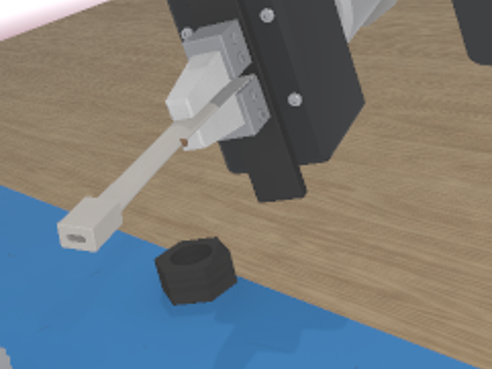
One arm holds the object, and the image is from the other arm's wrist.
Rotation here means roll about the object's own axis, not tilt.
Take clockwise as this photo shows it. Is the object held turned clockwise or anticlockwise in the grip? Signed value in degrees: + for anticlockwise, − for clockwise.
-14
